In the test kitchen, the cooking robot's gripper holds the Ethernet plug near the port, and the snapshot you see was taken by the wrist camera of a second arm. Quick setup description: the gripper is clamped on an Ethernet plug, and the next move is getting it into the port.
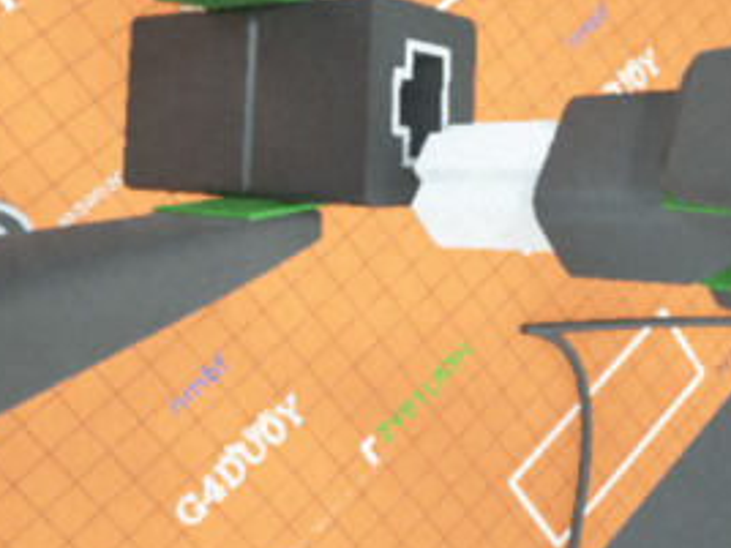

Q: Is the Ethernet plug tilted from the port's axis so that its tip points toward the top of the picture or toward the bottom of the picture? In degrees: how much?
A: Down, 3°
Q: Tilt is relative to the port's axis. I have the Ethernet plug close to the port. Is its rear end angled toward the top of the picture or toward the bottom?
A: Top
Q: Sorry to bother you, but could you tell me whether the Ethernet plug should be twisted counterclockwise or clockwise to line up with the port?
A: Counterclockwise
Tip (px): [442, 184]
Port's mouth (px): [426, 105]
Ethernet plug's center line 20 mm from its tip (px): [618, 185]
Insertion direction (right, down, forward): [-0.80, 0.01, 0.60]
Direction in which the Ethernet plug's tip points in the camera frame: [-0.79, 0.05, 0.61]
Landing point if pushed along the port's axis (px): [426, 183]
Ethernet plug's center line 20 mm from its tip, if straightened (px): [619, 194]
